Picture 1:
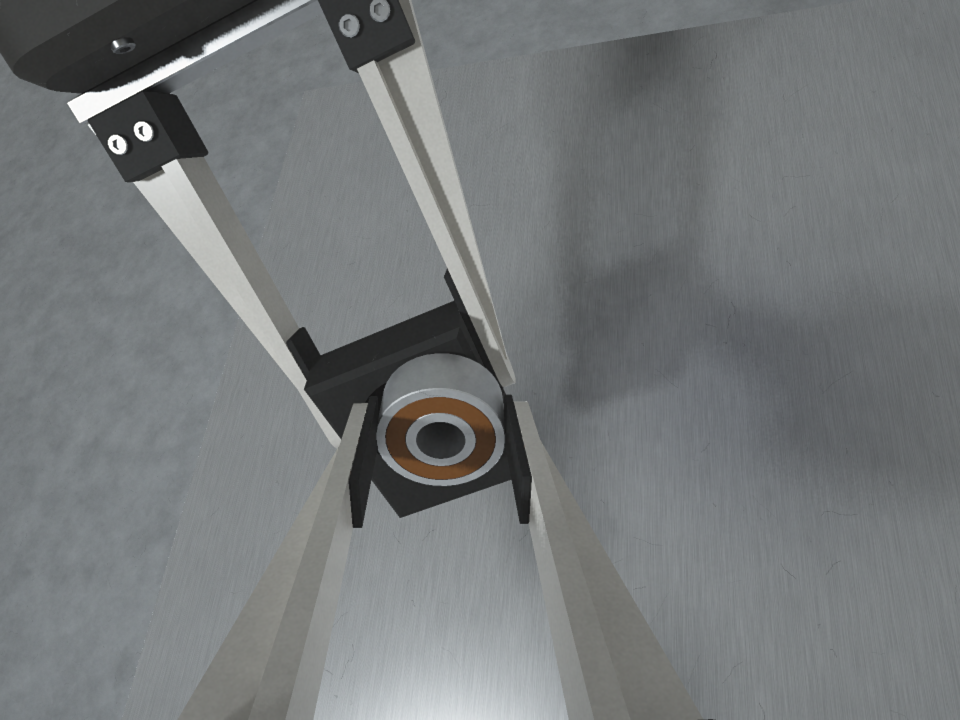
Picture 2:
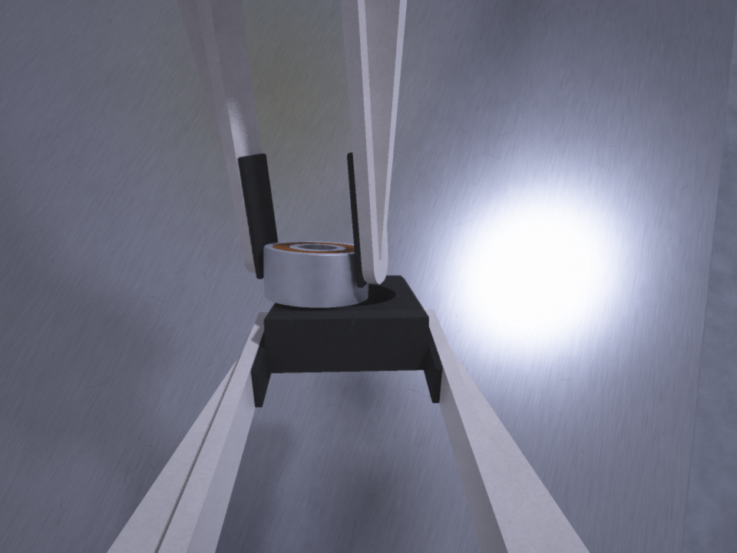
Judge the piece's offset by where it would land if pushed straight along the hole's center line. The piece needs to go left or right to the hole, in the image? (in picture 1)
Left
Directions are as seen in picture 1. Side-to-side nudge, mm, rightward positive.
-6.4 mm
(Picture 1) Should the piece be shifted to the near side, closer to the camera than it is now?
No
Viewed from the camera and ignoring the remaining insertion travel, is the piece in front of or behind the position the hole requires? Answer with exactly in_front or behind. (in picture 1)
in_front
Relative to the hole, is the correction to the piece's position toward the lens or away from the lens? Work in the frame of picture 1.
Away from the lens
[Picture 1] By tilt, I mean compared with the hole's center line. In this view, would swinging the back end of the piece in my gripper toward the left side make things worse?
Yes
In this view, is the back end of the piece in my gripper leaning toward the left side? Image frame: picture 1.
Yes
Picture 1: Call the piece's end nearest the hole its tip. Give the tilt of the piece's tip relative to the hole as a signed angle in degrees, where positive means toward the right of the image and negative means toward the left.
+2.3°
